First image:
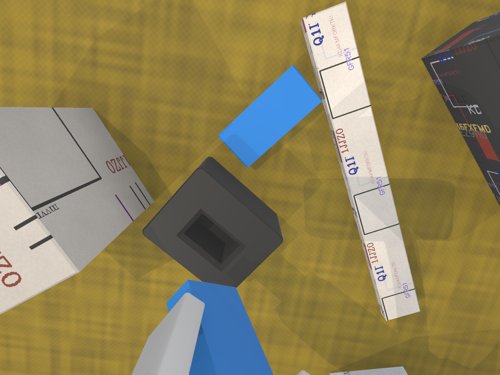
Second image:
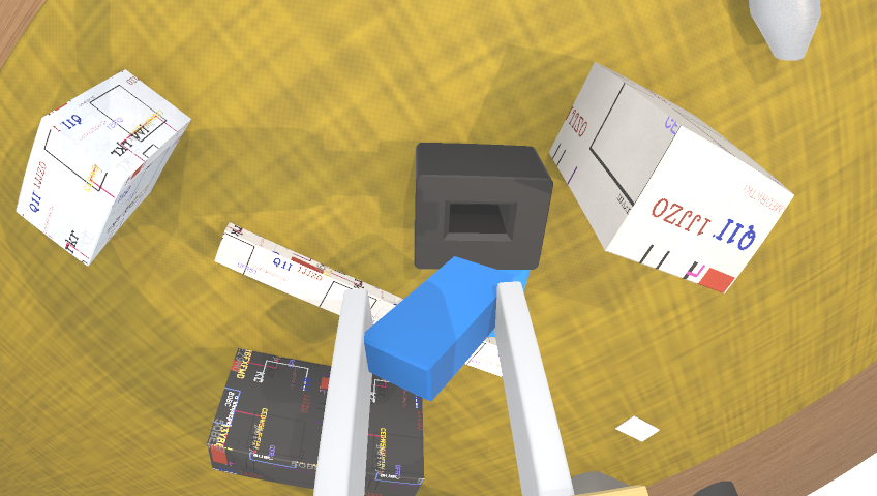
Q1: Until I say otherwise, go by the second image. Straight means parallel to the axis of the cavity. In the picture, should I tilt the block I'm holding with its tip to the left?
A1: Yes
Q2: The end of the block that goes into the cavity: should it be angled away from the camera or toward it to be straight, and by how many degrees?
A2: Toward the camera, 12.5°
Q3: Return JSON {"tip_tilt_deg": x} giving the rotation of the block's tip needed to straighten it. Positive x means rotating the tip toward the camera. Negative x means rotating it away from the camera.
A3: {"tip_tilt_deg": 12.5}
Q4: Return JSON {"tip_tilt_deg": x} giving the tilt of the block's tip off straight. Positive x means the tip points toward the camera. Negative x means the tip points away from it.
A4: {"tip_tilt_deg": -12.5}
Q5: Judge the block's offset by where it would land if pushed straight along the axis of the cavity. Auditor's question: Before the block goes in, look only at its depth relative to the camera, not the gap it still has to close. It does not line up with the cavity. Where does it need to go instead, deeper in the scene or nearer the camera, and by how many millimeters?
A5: Deeper in the scene, 1 mm
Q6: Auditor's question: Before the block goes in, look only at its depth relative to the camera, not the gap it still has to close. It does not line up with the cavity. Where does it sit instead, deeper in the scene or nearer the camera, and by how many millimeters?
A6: Nearer the camera, 1 mm
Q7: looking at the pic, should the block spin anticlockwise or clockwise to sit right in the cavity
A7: clockwise
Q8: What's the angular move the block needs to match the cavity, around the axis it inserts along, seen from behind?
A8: 4.0 degrees clockwise
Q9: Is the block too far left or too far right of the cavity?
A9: left
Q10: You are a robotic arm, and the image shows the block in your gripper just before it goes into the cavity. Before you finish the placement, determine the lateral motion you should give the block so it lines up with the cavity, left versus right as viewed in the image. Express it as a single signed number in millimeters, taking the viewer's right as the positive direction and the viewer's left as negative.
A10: +2 mm
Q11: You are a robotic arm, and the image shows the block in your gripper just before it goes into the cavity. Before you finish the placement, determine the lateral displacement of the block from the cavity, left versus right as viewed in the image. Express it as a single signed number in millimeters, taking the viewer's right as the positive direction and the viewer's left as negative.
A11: -2 mm
